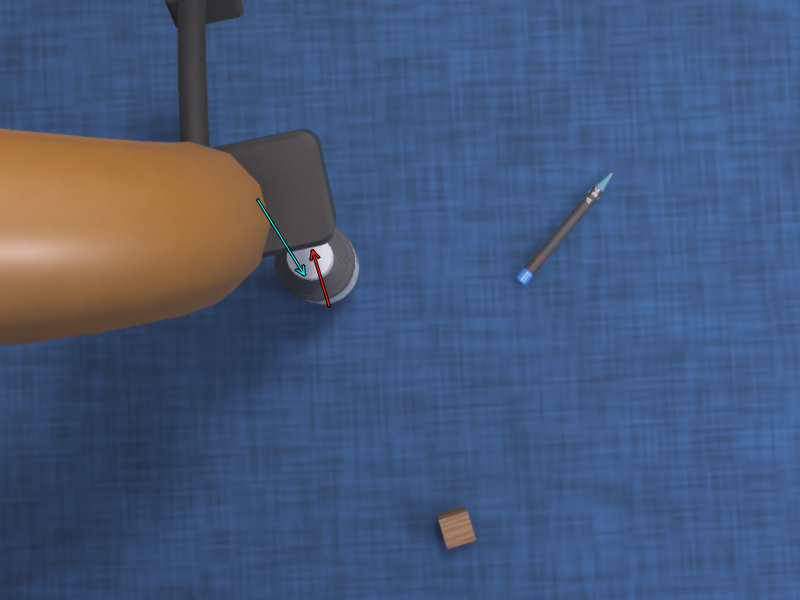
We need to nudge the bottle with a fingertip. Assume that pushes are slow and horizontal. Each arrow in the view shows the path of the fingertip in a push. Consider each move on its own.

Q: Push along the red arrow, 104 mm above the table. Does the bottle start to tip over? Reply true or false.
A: true

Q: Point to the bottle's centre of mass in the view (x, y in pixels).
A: (318, 264)

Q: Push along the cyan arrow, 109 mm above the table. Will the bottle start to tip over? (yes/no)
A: yes
